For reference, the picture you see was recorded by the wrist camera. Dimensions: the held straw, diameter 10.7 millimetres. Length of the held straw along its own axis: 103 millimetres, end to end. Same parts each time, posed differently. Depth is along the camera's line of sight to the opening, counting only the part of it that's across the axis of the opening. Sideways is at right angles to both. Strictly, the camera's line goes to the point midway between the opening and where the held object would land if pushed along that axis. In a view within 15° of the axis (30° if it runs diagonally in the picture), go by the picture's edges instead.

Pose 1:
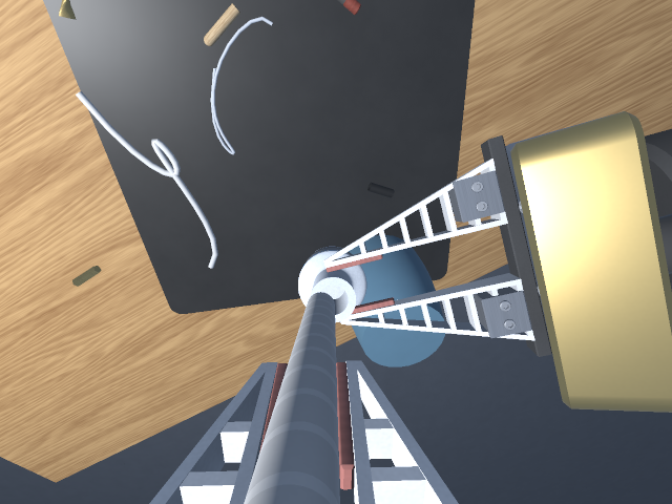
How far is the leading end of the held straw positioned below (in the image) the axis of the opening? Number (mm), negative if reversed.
0.5
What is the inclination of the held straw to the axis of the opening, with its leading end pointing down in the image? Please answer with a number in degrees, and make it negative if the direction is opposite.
-0.2
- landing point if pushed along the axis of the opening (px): [321, 301]

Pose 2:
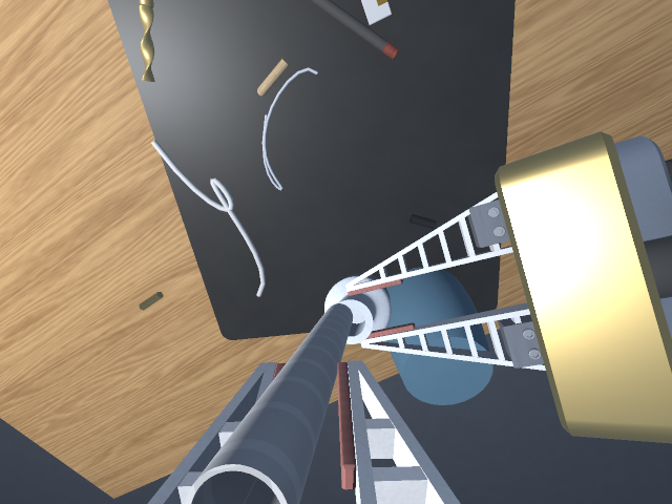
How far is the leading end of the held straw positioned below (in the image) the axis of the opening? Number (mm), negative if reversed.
-4.2
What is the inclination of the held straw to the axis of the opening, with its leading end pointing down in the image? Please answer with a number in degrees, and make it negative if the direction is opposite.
-1.3
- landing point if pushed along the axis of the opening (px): [343, 311]

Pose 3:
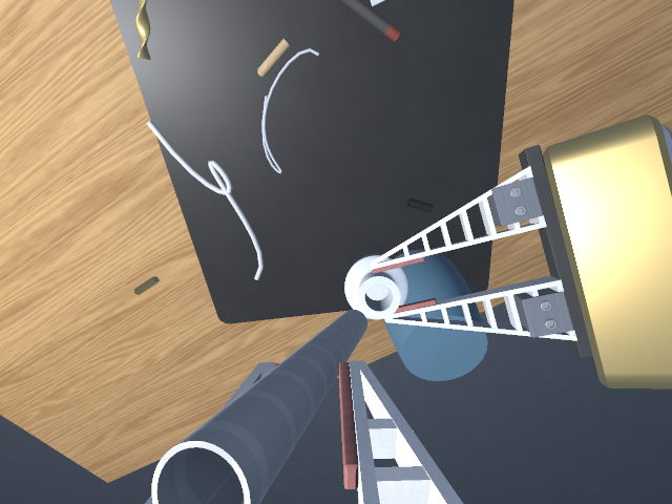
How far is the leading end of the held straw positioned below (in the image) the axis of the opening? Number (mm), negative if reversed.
6.8
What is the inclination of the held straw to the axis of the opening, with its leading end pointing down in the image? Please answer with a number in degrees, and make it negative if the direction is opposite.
3.2
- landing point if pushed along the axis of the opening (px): [355, 312]

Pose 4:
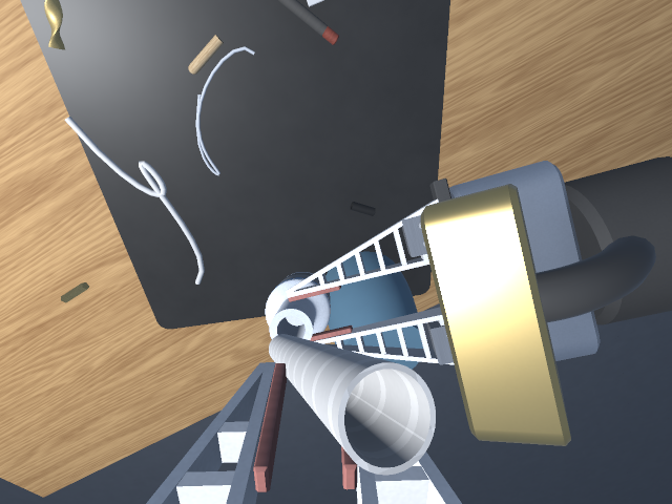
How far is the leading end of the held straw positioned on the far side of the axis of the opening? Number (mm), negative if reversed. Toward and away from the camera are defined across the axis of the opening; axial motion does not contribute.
1.5
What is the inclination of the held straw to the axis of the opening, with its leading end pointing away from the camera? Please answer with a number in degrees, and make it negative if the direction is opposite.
18.2
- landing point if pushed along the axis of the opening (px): [288, 332]

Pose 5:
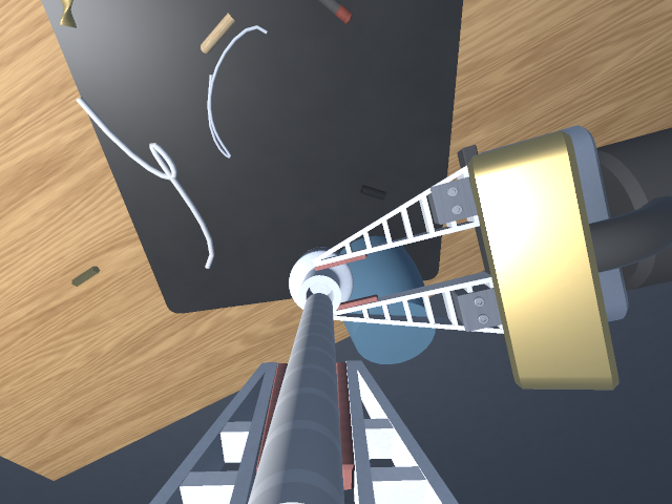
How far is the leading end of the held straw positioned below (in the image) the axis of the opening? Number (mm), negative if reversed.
0.0
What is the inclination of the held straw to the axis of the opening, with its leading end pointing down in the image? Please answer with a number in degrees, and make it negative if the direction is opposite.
0.0
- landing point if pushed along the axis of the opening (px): [319, 296]

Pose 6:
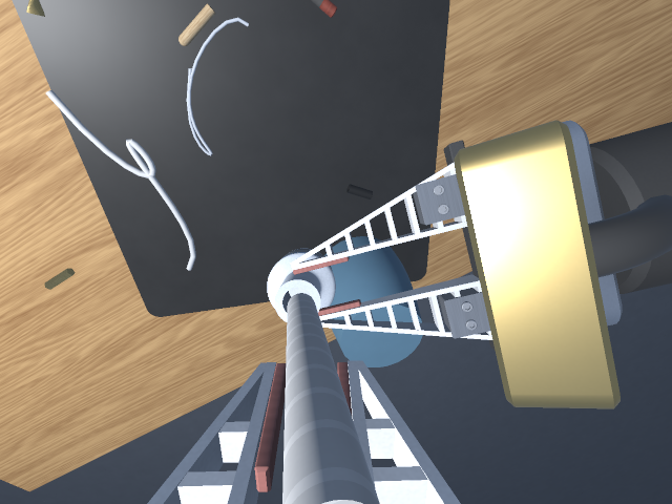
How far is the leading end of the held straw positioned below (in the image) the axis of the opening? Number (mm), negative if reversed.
-0.3
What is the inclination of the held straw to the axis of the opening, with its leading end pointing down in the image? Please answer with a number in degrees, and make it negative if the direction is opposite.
0.0
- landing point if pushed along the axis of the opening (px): [302, 301]

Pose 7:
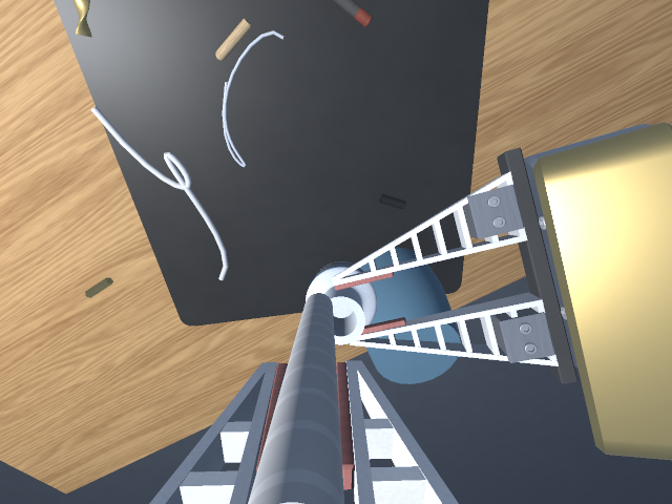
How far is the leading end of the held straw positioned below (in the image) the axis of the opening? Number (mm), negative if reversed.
-5.6
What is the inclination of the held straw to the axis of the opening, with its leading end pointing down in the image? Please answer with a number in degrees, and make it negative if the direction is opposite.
-1.4
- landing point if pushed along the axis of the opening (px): [318, 306]

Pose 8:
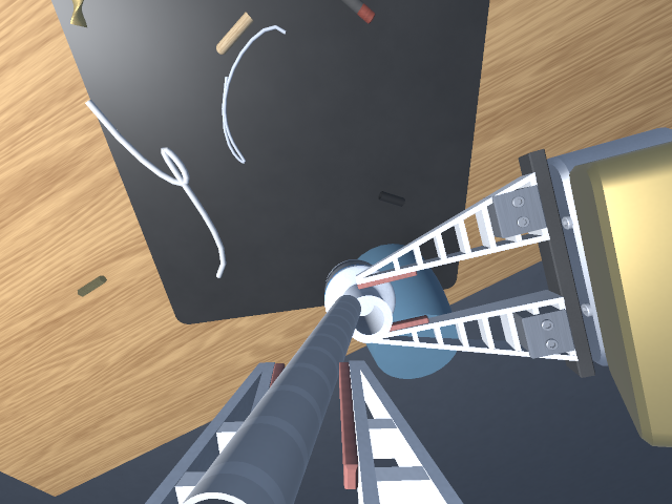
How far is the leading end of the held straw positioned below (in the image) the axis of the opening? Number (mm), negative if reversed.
-4.8
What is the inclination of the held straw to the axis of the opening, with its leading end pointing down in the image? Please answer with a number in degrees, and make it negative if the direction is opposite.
-0.1
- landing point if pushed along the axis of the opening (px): [347, 307]
